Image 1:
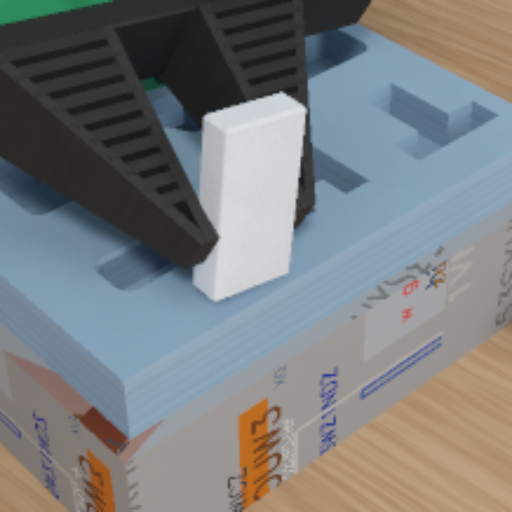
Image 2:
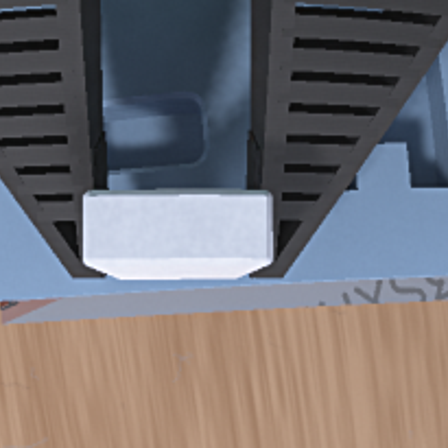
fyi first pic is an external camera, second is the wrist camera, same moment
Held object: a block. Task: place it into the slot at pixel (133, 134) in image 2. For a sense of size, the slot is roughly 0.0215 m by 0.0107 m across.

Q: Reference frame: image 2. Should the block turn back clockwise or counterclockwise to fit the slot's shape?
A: counterclockwise

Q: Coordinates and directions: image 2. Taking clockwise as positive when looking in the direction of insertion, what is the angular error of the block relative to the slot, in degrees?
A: 3°

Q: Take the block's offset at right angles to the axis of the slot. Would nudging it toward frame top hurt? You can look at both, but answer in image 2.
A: No

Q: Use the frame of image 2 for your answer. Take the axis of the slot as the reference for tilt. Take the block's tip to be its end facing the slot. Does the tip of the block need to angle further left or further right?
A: Further right

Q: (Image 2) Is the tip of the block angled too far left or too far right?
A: Too far left

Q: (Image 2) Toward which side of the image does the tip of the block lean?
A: Left

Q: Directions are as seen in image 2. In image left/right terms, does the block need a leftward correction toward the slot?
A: Yes

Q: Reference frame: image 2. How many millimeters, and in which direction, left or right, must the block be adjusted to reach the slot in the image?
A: 7 mm, left

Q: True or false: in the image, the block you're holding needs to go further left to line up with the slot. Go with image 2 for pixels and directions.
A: True
